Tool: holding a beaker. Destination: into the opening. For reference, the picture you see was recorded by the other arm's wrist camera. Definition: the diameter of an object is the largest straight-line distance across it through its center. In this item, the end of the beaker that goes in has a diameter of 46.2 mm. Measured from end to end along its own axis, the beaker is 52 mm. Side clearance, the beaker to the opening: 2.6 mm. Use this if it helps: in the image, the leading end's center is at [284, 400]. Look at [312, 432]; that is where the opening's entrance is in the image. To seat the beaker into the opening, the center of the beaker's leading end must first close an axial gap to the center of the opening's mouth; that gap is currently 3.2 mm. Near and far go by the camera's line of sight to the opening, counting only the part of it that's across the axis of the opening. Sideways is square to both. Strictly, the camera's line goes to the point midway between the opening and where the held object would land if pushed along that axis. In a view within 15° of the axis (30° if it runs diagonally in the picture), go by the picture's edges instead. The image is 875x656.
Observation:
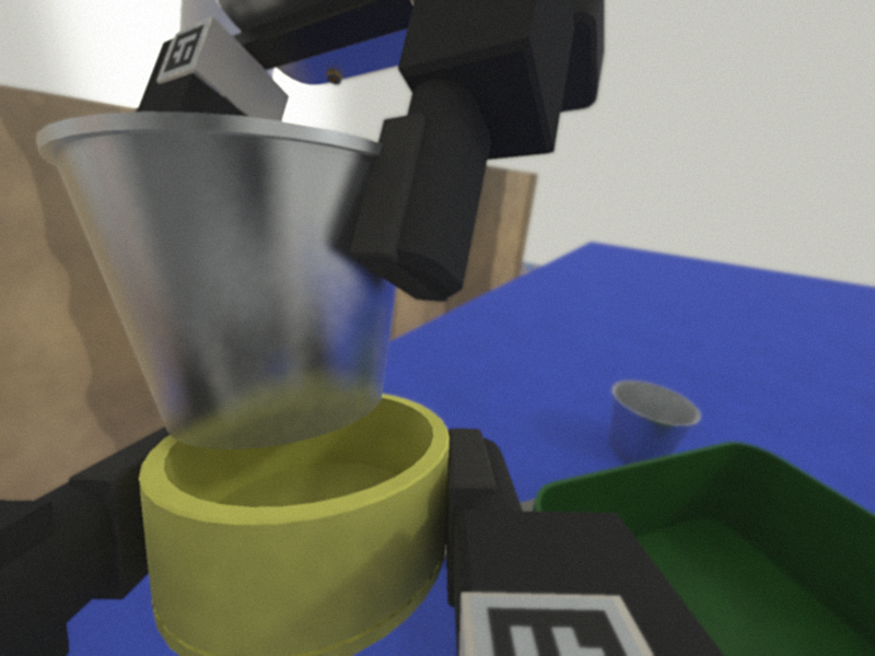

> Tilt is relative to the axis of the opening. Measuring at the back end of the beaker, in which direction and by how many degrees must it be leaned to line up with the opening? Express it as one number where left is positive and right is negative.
-3°
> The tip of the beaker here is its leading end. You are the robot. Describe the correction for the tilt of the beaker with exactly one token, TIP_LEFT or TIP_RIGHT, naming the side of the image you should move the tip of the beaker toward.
TIP_LEFT
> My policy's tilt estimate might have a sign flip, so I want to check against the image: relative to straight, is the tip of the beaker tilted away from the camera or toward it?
The tip is tilted away from the camera.
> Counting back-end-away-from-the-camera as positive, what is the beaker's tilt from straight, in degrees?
-2 degrees
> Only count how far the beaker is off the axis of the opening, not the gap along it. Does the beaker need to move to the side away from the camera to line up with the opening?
No
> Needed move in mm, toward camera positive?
13.3 mm
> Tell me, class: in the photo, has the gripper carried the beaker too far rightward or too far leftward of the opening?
It has carried it too far leftward.
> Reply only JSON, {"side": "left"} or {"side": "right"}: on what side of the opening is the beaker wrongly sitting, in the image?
{"side": "left"}
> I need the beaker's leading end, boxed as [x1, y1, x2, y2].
[166, 371, 381, 449]
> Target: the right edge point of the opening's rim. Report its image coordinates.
[426, 418]
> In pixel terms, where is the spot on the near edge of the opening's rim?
[320, 501]
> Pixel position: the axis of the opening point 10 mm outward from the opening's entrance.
[311, 386]
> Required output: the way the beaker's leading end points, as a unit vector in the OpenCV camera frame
[0.02, 0.98, 0.19]
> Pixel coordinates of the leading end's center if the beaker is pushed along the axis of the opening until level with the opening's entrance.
[285, 413]
